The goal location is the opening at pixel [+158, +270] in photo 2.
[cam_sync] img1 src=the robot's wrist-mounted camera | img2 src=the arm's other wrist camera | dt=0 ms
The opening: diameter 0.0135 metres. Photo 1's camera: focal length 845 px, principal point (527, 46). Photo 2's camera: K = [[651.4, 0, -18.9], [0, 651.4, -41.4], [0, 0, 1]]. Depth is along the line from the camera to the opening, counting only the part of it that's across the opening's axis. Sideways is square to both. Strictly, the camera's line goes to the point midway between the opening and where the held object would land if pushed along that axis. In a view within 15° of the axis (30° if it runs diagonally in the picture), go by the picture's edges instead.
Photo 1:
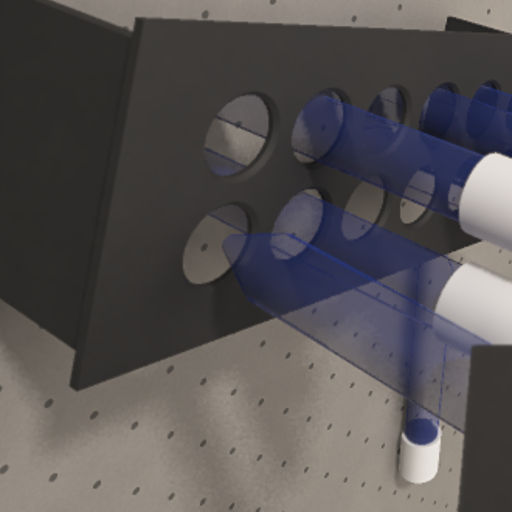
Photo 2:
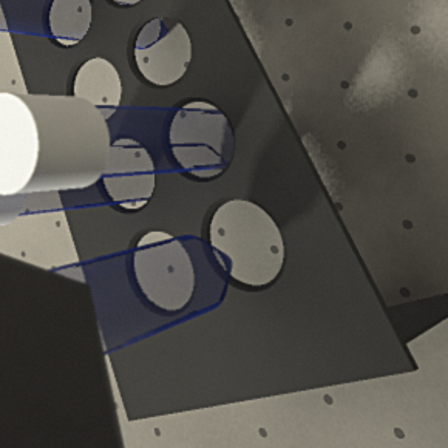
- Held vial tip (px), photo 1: (229, 242)
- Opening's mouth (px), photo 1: (243, 137)
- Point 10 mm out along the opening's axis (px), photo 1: (289, 157)
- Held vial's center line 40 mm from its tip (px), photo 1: (429, 359)
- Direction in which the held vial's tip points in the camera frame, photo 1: [-0.83, -0.27, 0.49]
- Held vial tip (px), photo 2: (224, 262)
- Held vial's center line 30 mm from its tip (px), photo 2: (118, 297)
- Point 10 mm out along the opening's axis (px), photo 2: (126, 278)
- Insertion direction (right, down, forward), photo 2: [0.75, 0.17, 0.64]
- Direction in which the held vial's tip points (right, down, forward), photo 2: [0.73, 0.15, 0.67]
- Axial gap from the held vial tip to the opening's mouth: 3.4 mm
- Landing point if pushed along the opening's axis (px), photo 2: (234, 259)
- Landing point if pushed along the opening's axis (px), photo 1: (214, 235)

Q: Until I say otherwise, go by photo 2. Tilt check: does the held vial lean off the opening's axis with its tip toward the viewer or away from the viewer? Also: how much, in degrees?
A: Away, 1°

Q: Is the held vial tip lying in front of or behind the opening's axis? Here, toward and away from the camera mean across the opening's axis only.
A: In front
